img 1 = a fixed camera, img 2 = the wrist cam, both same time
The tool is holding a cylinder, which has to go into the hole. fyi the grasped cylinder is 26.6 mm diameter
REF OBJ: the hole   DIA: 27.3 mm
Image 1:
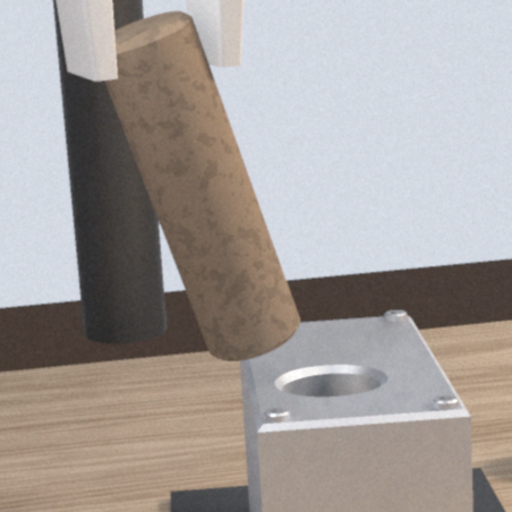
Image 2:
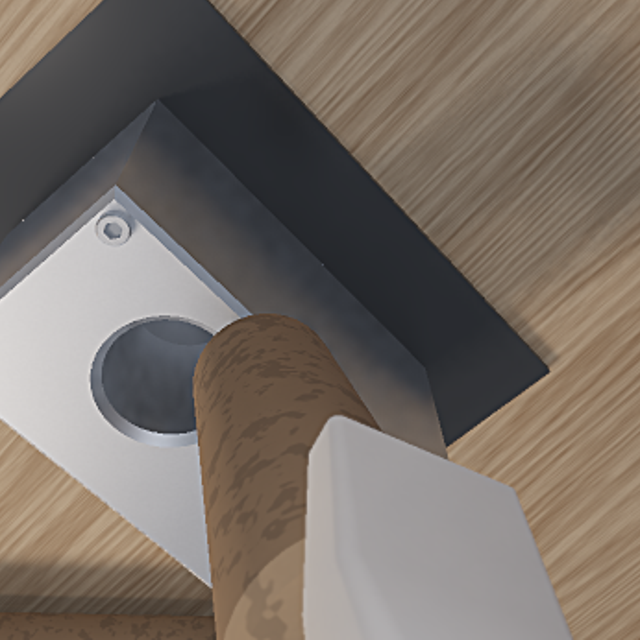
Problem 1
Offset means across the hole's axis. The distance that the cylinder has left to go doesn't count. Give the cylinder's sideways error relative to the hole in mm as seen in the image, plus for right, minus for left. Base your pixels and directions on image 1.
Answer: -19.9 mm
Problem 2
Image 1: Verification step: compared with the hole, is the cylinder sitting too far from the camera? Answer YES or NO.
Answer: YES
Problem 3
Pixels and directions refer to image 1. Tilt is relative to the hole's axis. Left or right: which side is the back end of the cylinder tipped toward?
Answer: Left
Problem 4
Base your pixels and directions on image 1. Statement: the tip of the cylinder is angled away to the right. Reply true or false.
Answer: true
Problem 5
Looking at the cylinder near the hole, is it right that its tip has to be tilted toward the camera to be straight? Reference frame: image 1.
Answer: Yes
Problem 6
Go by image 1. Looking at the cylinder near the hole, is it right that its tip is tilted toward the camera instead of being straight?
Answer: No
